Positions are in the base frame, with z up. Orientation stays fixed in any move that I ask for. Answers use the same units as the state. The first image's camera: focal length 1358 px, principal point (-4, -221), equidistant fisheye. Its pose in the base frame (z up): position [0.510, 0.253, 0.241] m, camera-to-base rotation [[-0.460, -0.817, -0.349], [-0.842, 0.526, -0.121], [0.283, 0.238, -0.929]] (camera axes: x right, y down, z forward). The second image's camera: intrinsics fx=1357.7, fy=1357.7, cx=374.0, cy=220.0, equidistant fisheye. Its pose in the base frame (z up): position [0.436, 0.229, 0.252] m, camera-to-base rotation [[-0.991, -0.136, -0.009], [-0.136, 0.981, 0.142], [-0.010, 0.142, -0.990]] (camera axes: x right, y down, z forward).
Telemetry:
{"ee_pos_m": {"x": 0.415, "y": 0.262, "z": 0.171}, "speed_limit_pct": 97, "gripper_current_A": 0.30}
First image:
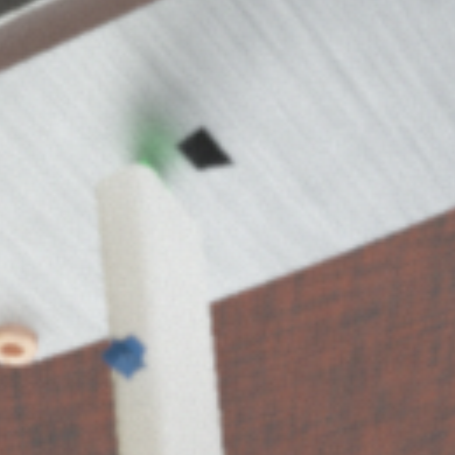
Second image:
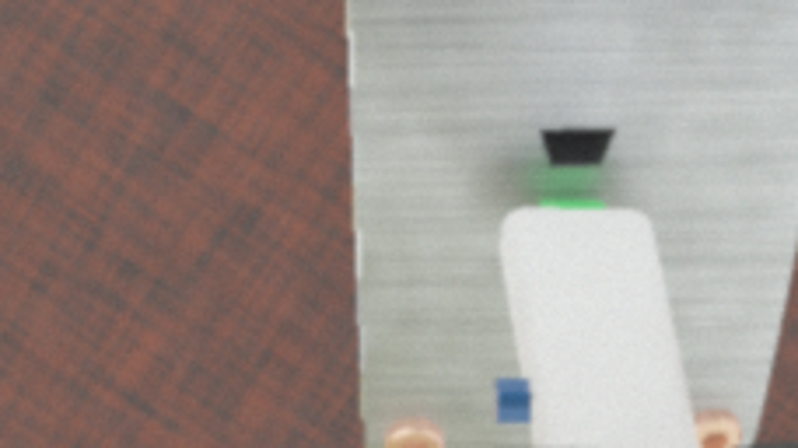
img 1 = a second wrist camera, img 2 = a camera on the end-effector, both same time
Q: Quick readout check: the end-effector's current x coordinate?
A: 0.415 m
